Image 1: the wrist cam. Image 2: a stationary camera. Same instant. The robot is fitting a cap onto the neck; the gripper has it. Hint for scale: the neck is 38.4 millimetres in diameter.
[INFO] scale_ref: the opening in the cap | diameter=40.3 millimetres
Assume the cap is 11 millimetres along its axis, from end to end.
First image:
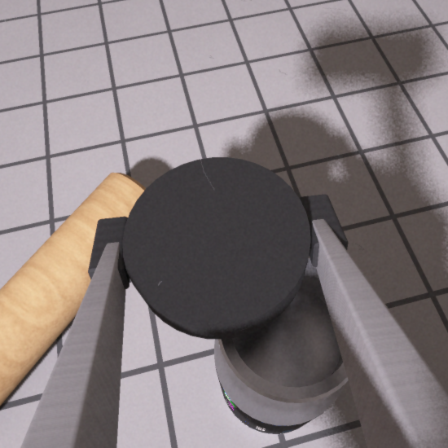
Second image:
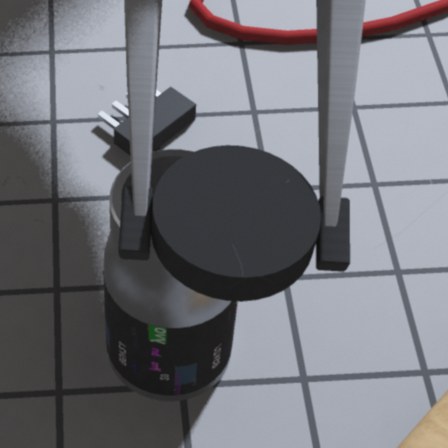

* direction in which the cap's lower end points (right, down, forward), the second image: [-0.02, 0.66, 0.75]
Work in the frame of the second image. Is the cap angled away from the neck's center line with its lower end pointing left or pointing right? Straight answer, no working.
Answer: left
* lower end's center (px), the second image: [232, 233]
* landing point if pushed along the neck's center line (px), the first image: [220, 264]
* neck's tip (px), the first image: [291, 322]
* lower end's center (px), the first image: [219, 252]
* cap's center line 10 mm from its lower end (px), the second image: [236, 210]
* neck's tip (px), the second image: [175, 196]
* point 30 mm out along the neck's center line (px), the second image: [178, 126]
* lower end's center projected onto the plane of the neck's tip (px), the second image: [230, 250]
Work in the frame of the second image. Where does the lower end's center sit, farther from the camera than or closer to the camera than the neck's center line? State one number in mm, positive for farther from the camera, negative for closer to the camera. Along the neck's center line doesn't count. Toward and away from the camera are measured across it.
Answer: -17.6
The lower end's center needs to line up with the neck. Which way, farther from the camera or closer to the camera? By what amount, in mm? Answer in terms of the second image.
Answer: 17.6 mm farther
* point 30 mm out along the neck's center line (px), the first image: [305, 280]
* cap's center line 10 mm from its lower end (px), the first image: [216, 235]
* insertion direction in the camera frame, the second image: [0.01, 0.66, 0.75]
